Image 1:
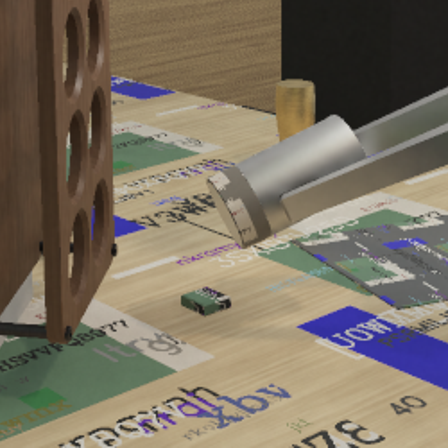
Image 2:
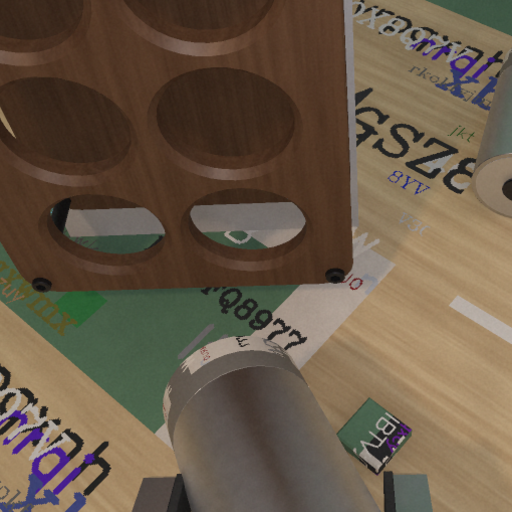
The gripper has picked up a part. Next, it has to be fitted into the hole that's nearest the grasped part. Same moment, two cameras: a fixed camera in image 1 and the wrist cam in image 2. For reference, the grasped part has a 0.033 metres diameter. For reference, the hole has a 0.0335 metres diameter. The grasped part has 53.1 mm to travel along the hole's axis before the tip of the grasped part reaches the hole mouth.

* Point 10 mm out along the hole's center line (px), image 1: [123, 223]
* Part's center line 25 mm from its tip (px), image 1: [277, 187]
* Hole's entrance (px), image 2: [247, 232]
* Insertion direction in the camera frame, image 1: [-0.97, -0.01, 0.24]
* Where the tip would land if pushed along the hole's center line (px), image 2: [245, 219]
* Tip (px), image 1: [224, 214]
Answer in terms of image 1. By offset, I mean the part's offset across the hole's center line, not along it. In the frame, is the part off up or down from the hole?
up
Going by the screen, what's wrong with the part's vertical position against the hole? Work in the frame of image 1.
It's high
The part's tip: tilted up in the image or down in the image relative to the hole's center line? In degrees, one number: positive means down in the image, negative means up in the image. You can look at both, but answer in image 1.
+29
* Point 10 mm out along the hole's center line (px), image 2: [245, 261]
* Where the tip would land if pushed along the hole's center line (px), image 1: [100, 208]
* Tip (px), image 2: [232, 395]
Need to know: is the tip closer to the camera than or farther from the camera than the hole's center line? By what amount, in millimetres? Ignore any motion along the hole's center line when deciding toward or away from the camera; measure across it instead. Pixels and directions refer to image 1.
1.7 mm closer
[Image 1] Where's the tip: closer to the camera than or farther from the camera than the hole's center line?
Closer
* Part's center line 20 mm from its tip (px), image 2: [256, 450]
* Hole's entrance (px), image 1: [100, 221]
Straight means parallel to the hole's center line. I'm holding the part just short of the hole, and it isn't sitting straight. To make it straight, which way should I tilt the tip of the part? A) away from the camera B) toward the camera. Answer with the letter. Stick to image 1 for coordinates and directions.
A
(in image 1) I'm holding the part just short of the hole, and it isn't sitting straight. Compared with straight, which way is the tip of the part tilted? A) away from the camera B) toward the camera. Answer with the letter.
B
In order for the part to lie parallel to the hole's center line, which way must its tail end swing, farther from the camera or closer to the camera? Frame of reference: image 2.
Farther
